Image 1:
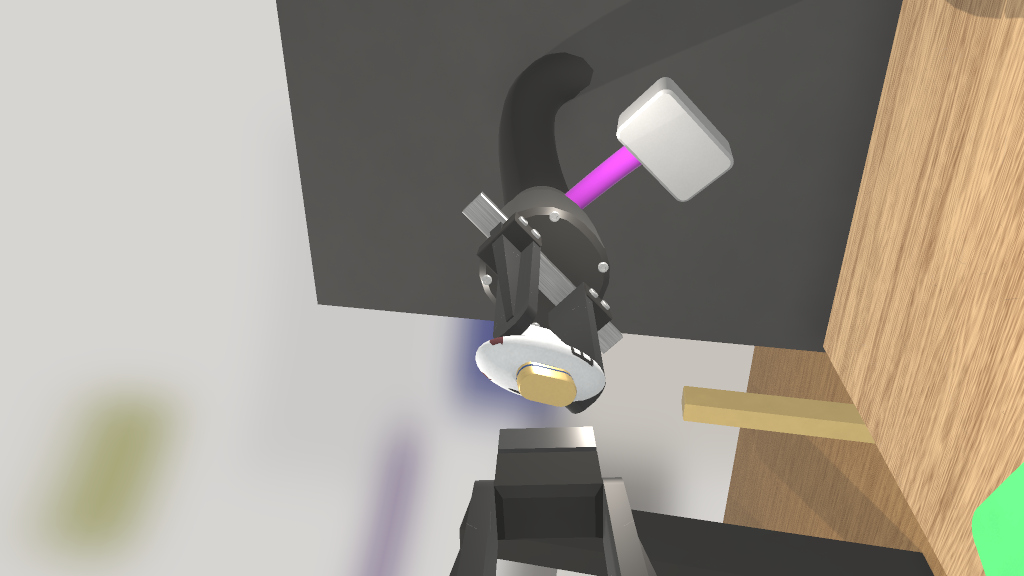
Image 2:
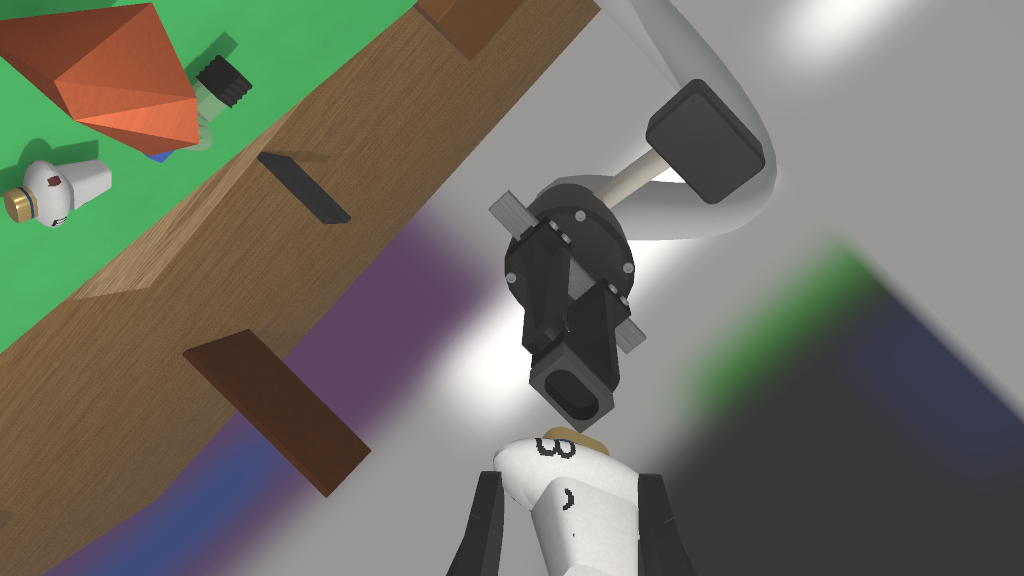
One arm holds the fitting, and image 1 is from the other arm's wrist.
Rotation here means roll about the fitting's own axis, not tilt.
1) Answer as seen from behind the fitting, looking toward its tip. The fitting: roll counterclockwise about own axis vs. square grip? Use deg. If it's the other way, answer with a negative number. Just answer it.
-29
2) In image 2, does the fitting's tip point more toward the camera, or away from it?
Away
